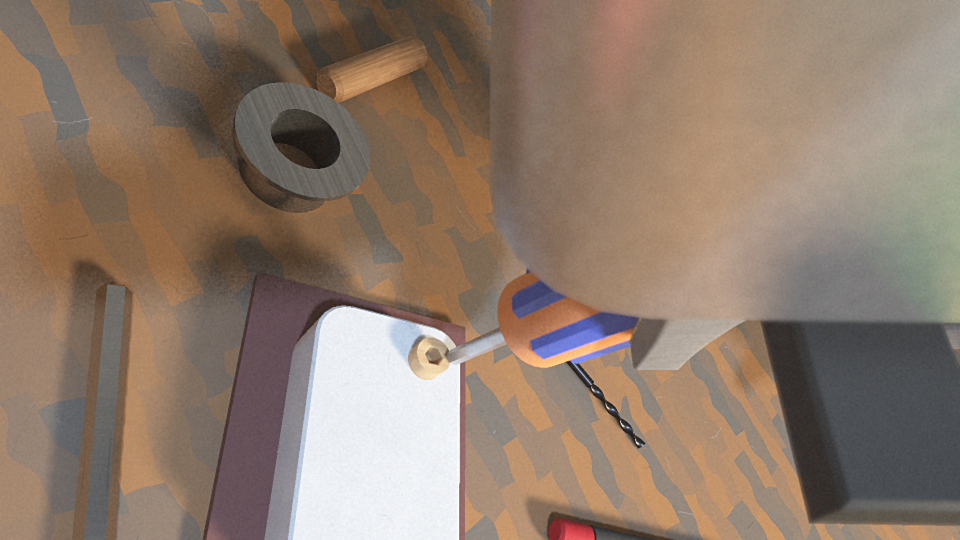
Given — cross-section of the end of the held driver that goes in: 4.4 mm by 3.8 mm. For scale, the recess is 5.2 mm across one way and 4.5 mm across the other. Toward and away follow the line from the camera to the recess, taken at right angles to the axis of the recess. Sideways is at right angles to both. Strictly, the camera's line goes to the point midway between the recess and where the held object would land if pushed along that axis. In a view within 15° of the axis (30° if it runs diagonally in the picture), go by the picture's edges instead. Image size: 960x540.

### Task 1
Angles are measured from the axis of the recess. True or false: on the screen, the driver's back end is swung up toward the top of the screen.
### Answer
False

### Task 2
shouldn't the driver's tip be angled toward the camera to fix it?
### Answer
yes

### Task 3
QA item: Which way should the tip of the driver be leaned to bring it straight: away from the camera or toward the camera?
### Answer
The tip should be leaned 4° toward the camera.

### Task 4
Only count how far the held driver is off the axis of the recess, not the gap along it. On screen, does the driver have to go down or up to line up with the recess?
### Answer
Up

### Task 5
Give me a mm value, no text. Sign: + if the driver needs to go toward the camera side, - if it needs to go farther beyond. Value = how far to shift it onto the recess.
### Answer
3.6

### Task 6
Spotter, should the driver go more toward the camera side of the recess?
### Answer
Yes
